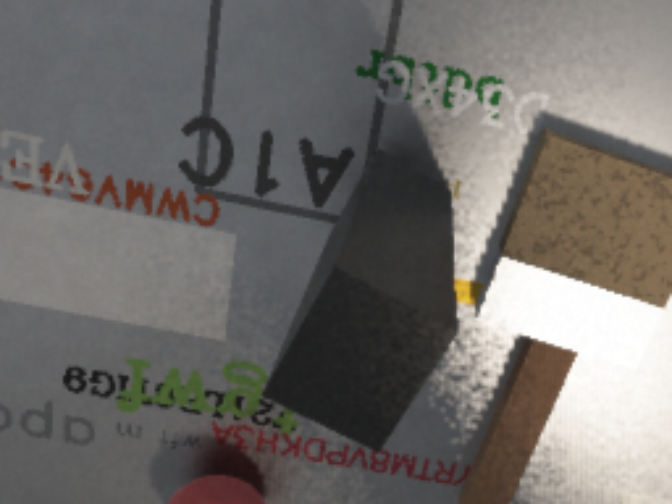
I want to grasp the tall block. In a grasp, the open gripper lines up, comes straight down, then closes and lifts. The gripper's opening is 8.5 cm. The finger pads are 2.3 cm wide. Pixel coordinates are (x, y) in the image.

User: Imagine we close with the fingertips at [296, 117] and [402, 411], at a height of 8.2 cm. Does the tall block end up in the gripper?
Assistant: Yes
